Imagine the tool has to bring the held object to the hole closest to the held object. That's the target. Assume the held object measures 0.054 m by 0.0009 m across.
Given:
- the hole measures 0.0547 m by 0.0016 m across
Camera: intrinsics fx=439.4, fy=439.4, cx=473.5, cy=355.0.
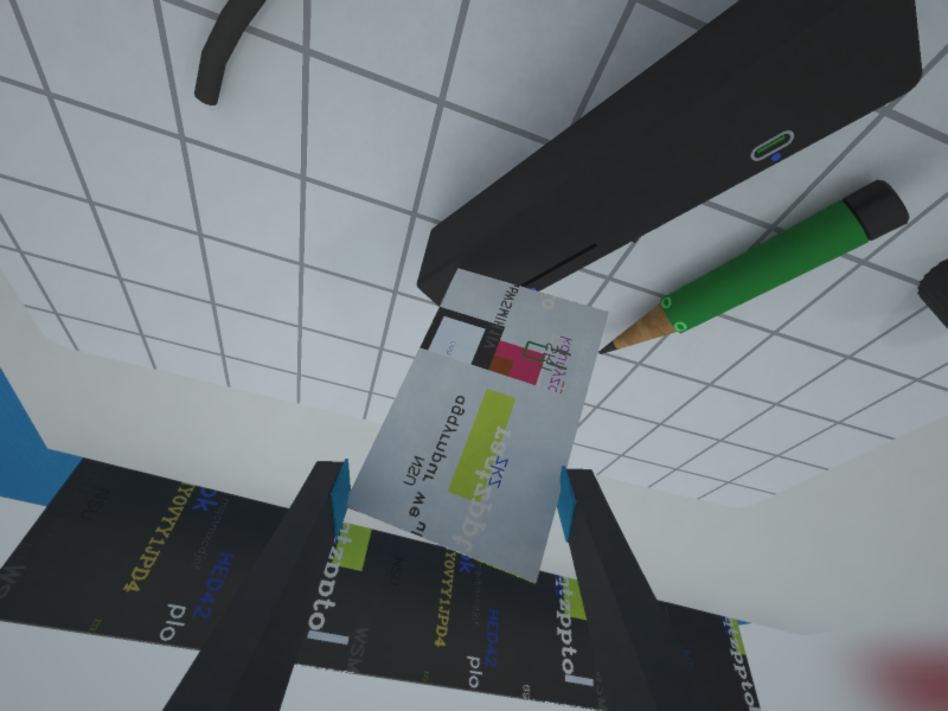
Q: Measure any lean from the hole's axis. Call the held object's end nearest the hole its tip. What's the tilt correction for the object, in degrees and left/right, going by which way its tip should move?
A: 16.5° left
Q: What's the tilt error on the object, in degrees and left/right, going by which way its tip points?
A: 16.5° right
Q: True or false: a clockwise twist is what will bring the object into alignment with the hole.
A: False
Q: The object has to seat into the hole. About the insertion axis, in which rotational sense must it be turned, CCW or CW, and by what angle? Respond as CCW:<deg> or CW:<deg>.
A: CCW:42.9
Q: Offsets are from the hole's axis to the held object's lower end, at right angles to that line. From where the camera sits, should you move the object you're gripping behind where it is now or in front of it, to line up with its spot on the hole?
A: Behind
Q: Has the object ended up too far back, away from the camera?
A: No
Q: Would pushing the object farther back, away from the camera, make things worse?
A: No
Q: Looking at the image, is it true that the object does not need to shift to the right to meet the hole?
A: Yes
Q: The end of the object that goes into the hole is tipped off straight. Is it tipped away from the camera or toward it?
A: toward
